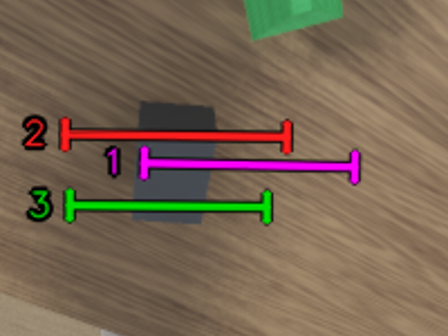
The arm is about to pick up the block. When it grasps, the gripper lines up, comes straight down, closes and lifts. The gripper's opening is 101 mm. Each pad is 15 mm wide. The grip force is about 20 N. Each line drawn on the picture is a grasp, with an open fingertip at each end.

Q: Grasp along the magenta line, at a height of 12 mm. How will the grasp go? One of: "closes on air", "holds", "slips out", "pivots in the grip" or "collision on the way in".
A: collision on the way in
